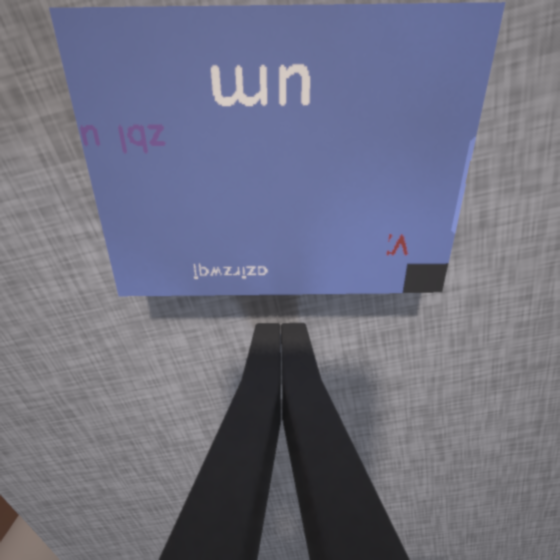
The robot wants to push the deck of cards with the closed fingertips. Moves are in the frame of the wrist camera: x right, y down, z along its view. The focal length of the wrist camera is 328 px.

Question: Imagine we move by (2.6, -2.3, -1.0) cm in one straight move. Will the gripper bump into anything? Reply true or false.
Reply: true

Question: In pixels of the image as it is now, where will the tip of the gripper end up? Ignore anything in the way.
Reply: (368, 272)

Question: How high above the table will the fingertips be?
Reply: 1.1 cm
